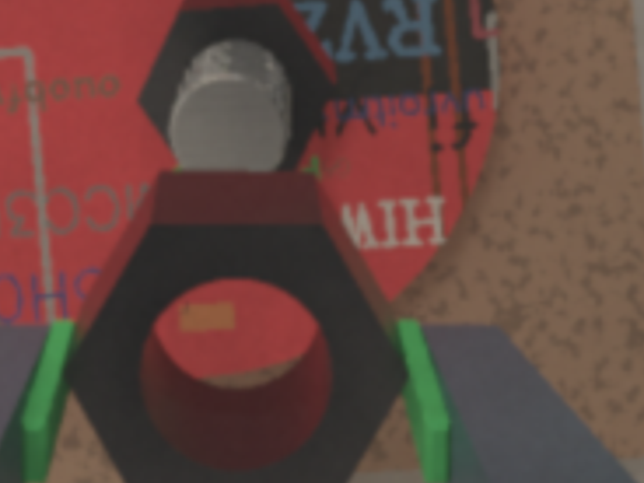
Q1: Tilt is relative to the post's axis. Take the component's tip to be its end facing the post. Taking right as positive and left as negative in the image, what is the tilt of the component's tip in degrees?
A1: -3°

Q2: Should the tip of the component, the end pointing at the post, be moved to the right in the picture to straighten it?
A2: Yes

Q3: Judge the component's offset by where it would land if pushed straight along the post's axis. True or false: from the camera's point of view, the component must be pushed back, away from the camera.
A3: False

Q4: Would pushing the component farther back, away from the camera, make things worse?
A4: Yes

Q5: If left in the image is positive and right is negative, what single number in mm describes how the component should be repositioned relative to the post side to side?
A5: +4 mm

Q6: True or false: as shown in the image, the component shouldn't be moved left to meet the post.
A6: False
